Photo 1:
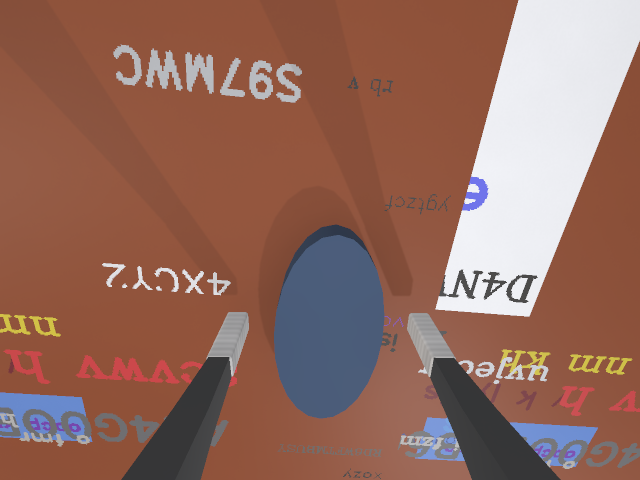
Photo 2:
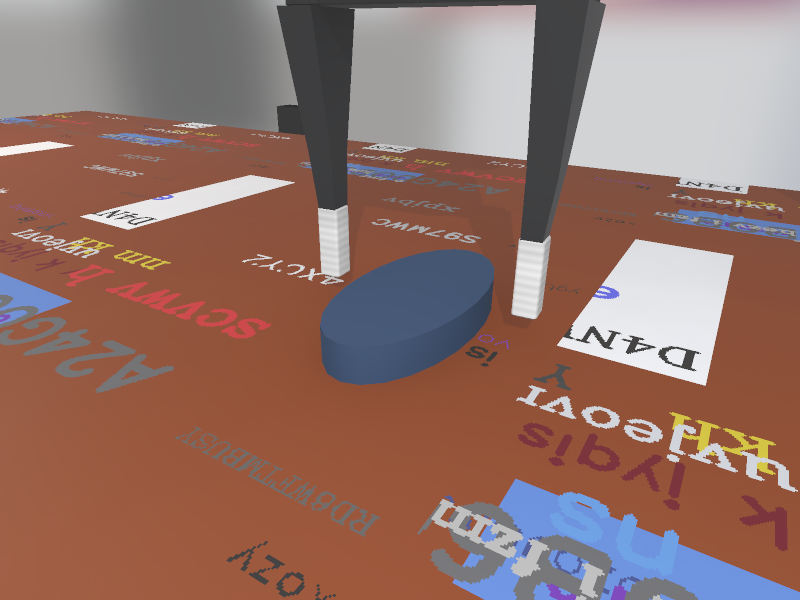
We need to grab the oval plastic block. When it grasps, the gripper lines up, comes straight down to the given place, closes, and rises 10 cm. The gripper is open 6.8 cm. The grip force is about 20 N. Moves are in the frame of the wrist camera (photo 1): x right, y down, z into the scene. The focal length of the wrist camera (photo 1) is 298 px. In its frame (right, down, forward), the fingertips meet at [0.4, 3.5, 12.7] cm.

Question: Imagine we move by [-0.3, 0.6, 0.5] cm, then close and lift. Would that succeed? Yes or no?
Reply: Yes
